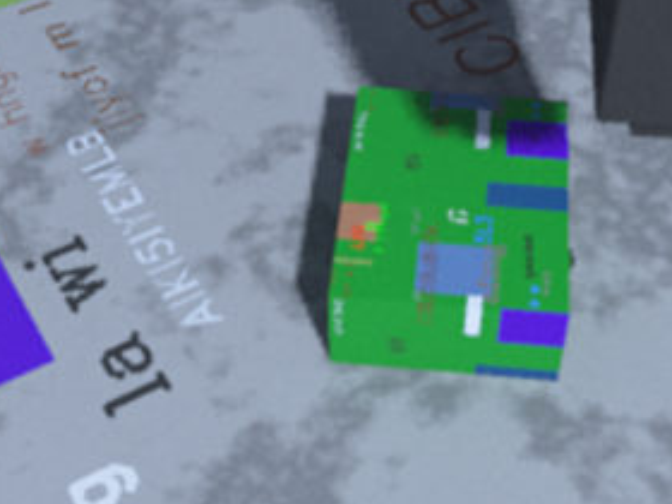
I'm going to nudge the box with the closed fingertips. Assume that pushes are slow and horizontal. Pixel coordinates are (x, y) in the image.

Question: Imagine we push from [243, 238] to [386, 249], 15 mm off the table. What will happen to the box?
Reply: It slides, and turns counterclockwise by about 10° (seen from above).
